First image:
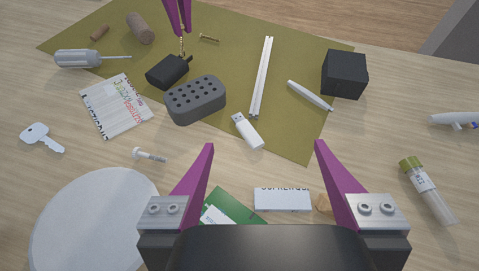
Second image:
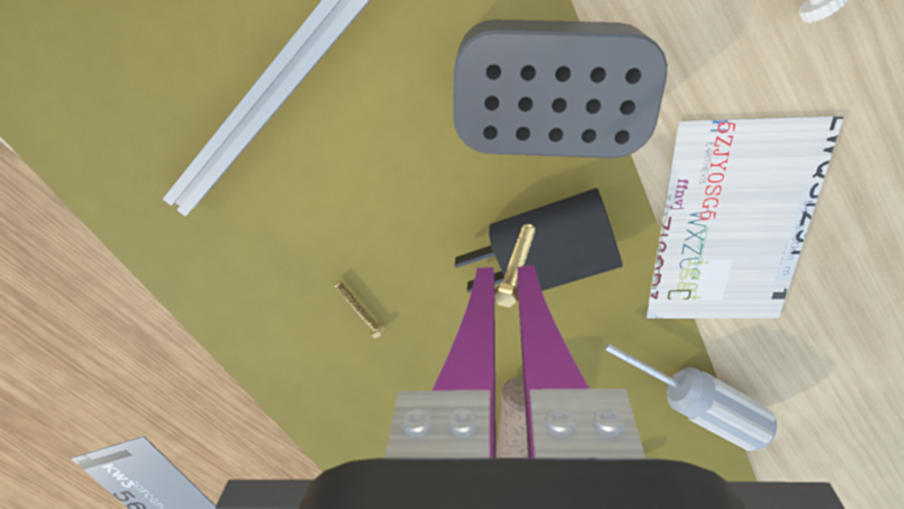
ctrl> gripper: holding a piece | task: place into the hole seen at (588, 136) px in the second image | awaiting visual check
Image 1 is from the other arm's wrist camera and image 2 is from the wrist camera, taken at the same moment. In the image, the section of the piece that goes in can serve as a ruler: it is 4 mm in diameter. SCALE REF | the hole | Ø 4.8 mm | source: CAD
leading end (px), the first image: [182, 55]
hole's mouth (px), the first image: [179, 89]
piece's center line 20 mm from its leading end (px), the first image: [181, 36]
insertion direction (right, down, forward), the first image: [-0.01, 0.56, 0.83]
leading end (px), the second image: [528, 229]
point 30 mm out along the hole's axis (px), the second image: [605, 173]
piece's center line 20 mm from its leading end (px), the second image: [514, 272]
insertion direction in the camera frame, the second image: [0.06, -0.52, 0.85]
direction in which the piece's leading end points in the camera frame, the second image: [0.31, -0.64, 0.71]
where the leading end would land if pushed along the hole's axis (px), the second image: [525, 200]
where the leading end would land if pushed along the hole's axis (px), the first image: [185, 71]

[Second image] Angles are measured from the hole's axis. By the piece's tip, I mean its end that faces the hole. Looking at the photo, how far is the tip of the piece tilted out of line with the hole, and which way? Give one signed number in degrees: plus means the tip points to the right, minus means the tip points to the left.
17°

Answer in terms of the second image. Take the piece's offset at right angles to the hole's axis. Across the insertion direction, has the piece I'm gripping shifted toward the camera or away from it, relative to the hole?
It has shifted away from the camera.

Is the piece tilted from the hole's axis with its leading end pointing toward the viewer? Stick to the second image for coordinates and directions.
yes

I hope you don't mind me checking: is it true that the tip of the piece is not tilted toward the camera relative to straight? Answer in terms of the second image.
No

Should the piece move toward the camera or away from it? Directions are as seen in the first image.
toward

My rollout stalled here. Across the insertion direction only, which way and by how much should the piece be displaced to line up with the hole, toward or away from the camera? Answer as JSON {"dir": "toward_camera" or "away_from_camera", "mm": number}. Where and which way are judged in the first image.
{"dir": "toward_camera", "mm": 27.4}
